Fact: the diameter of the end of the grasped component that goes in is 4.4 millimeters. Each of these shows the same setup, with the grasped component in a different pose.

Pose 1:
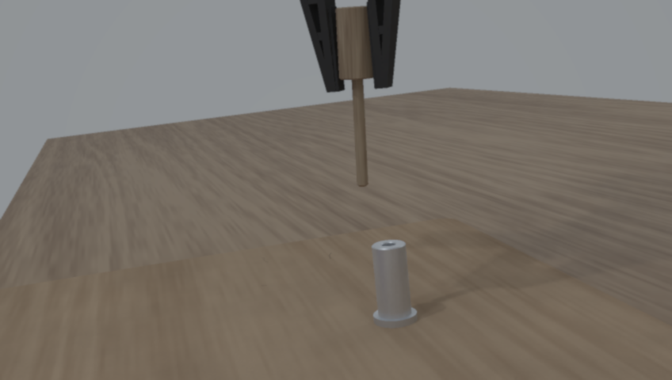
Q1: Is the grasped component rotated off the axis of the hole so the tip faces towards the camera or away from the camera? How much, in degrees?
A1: Away, 1 degree
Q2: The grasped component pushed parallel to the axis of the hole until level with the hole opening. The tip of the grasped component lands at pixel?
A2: [368, 246]

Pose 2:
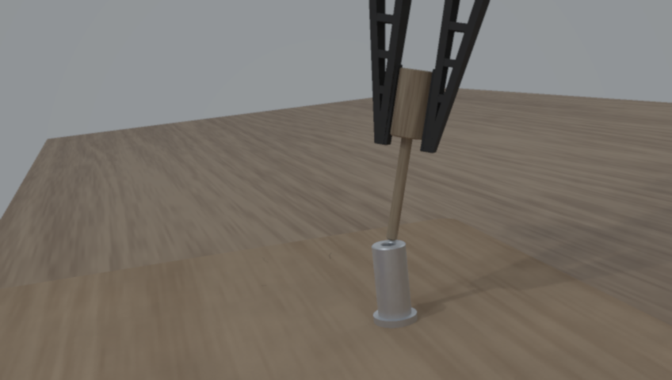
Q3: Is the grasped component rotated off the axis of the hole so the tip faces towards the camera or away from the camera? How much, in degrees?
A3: Towards, 2 degrees
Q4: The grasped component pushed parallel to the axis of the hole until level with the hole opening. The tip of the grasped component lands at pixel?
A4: [391, 241]

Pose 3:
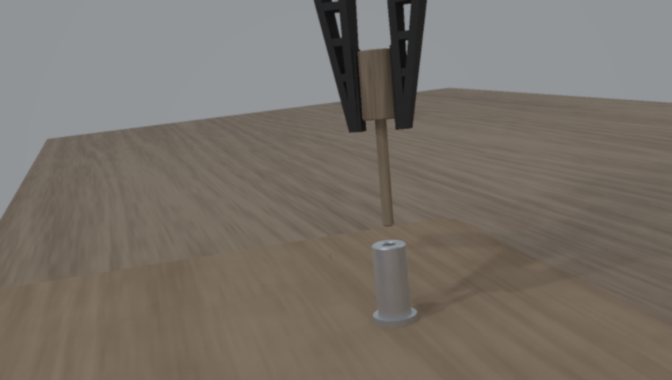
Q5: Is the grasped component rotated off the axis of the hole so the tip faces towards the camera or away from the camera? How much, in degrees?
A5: Towards, 5 degrees
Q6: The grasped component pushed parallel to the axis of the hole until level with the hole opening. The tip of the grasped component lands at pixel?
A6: [390, 245]

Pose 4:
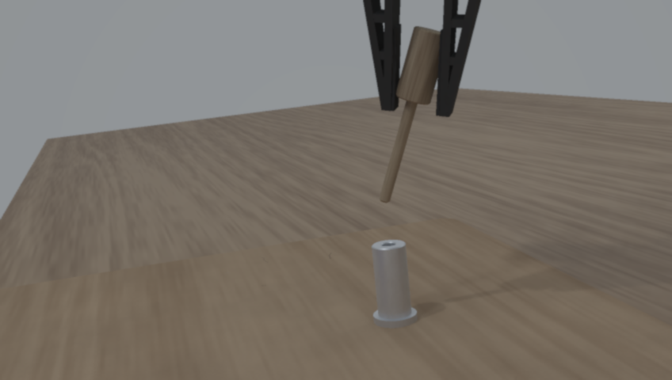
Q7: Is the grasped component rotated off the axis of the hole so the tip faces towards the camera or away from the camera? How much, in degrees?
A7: Away, 6 degrees
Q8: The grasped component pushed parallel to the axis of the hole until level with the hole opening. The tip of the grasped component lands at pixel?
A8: [388, 244]

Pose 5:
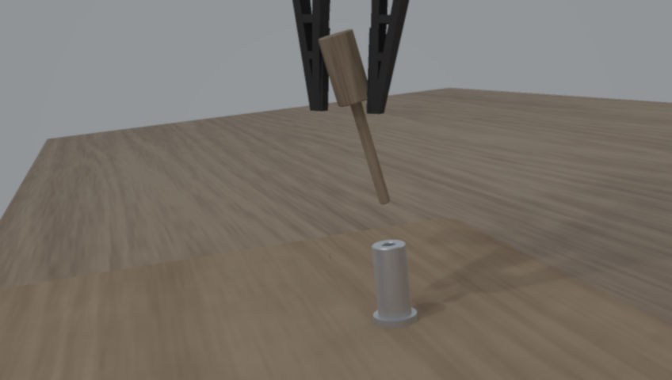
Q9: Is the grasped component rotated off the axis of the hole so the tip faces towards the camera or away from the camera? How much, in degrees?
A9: Away, 3 degrees
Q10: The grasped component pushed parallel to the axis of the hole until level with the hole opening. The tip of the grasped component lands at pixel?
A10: [389, 244]

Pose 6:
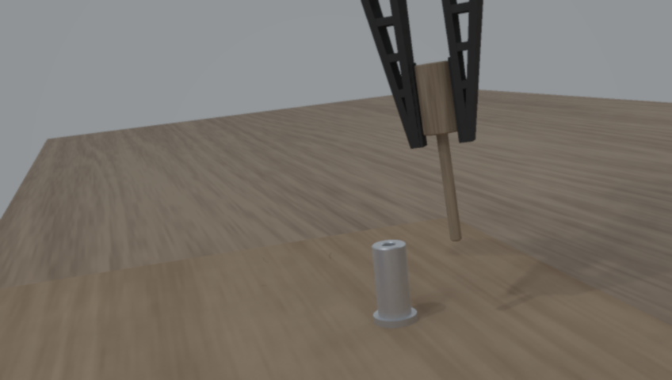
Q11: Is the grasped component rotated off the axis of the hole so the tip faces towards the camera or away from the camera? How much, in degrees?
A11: Towards, 3 degrees
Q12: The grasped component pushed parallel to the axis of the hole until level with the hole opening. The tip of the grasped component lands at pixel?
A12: [456, 243]
